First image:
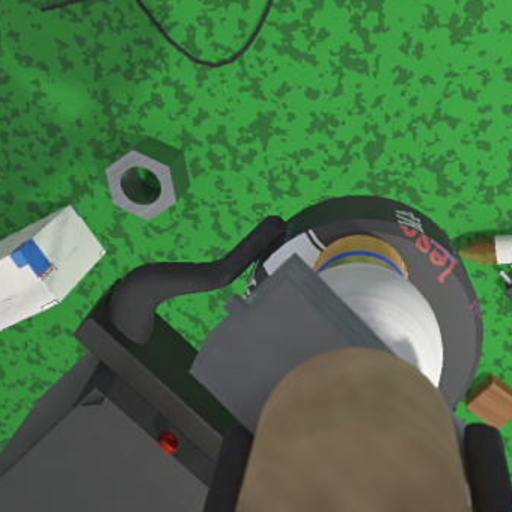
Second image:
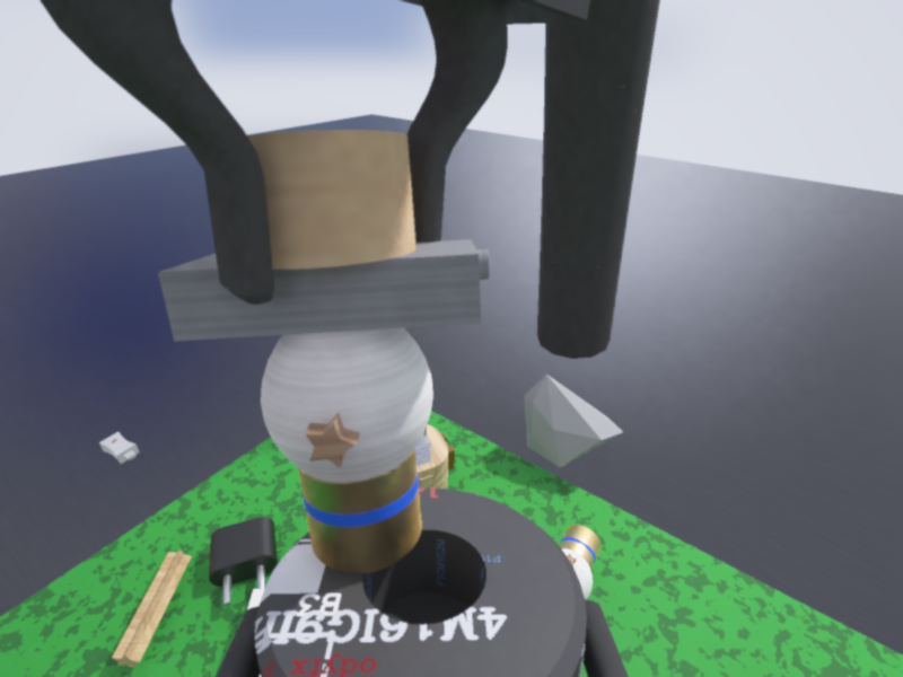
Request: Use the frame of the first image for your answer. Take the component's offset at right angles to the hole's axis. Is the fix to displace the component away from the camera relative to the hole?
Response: Yes
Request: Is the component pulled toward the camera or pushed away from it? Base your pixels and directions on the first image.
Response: pulled
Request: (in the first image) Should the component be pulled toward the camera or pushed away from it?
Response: pushed
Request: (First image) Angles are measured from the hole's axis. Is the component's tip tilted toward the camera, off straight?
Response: No.
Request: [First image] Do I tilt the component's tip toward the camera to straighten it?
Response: Yes.
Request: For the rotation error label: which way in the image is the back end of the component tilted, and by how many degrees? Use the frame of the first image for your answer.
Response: Left, 1.8°
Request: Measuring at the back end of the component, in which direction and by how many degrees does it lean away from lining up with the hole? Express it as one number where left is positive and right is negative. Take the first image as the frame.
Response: +1.8°
